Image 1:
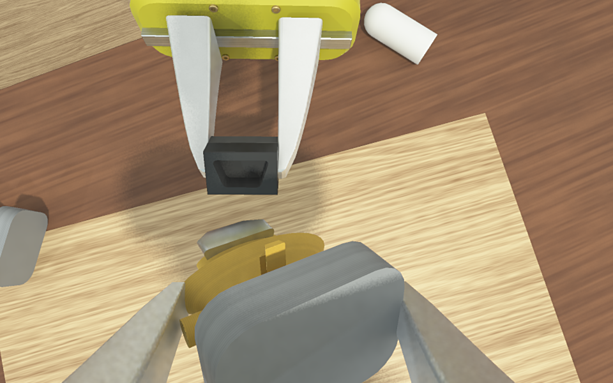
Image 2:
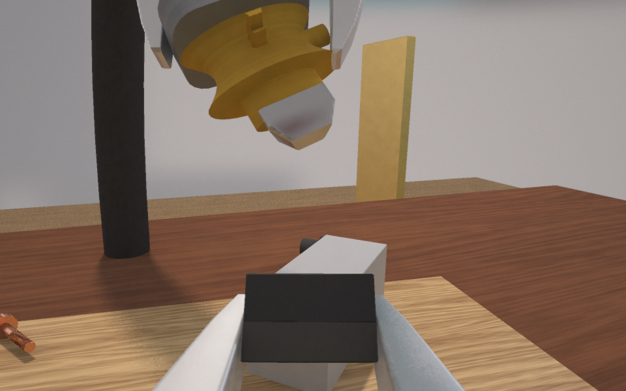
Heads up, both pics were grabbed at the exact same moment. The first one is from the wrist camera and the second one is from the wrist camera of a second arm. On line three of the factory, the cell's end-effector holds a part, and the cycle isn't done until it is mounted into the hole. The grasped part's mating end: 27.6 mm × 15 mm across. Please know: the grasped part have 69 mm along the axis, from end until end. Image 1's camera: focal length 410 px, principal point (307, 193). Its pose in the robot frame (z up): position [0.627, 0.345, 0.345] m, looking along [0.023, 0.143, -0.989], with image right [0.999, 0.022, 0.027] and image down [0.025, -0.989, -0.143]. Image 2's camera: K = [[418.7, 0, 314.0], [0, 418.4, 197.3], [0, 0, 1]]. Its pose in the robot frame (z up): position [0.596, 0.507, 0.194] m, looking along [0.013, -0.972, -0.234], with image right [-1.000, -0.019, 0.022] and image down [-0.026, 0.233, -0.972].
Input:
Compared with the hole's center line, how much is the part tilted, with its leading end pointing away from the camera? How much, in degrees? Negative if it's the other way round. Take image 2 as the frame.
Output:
0
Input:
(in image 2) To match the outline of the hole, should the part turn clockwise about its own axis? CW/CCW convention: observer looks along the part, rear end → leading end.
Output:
yes
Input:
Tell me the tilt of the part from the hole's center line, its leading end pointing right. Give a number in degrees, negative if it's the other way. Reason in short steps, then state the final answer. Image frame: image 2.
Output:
Leading end at (311, 138)
50 mm back along its center line: (251, 44)
If it were straight, that would be at (312, 32)
The difference has a component of 60.0 px left
At about 2.44 px/mm, that's 60.0 / 2.44 = 24.6 mm
Its rear end leans asin(24.6 / 50) = 29° that way, so its leading end points right
Answer: 29
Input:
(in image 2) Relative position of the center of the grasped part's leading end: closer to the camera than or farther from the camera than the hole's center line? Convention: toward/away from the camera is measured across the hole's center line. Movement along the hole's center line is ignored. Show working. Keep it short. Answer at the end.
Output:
Image 2: leading end at (311, 138), hole at (310, 281)
Image 1: leading end at (226, 235), hole at (241, 174)
Let g be the gap along the axis, d the offset away from image 2's camera, and s the offset to the right in image 2
s ≈ 0.2 mm
In image 2 it looks 51.7 mm out along the axis: 0.98 g - 0.18 d = 51.7
In image 1 it looks 25.3 mm out along the axis: 0.43 g + 0.87 d + 0.25 s = 25.3
Solving: g = 53.3 mm, d = 2.7 mm
Answer: farther
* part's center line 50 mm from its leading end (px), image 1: (287, 312)
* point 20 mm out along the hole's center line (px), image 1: (236, 191)
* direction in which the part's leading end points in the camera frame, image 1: [-0.52, -0.39, 0.76]
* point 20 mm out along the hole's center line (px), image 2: (310, 220)
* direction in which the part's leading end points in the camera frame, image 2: [0.49, 0.81, -0.32]
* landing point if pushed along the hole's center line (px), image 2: (310, 282)
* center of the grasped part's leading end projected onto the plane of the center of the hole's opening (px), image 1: (241, 179)
